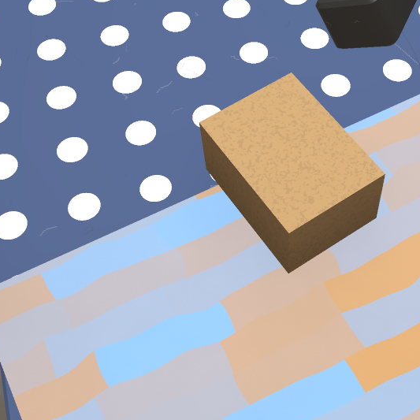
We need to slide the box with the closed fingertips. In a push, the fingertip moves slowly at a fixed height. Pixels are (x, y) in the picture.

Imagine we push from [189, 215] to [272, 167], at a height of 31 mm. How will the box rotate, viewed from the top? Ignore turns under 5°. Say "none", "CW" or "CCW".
none
